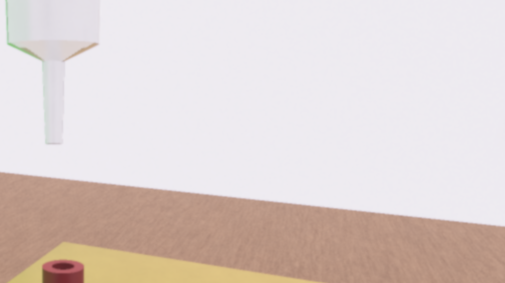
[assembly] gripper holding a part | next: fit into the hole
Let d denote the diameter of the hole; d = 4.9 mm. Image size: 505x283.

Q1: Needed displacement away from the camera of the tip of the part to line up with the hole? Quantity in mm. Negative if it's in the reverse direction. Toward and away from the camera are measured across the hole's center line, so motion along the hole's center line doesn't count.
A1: -4.7

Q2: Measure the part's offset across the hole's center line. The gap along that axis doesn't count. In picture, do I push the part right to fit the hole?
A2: Yes

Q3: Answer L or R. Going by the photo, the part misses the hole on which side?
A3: L
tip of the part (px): (53, 143)
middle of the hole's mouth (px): (63, 266)
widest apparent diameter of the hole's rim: 23 px
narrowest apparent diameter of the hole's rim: 7 px
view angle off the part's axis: 84.9°

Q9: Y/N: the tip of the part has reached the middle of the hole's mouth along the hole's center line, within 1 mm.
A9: no
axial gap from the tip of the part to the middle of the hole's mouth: 25.1 mm
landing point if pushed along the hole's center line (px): (54, 259)
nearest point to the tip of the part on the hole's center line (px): (63, 146)
